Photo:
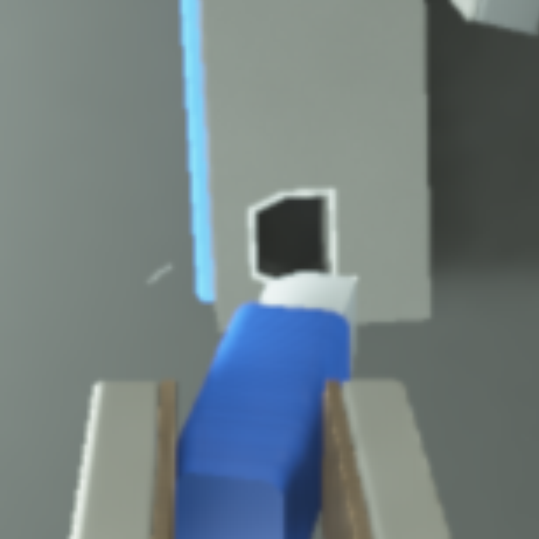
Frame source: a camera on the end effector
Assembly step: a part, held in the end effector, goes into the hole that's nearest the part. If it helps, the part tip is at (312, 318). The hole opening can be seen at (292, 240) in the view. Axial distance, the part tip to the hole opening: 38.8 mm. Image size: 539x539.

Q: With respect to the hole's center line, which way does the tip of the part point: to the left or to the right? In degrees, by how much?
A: 15.7 degrees right
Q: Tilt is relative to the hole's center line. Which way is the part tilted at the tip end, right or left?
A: Right
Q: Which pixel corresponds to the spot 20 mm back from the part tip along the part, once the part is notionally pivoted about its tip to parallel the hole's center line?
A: (328, 363)
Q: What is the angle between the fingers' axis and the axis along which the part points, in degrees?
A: 16.6
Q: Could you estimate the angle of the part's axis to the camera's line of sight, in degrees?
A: 29.9
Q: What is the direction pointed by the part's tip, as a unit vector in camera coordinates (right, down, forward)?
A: [0.17, -0.47, 0.87]
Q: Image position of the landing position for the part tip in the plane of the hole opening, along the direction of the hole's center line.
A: (286, 250)
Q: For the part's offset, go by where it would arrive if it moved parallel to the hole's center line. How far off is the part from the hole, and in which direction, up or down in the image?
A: 1.4 mm down
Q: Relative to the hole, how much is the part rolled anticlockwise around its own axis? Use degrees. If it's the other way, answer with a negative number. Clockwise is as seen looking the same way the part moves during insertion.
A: -3.1
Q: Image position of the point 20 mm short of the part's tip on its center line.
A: (281, 399)
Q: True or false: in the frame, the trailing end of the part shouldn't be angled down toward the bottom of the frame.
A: True
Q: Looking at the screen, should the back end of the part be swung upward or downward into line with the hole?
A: upward
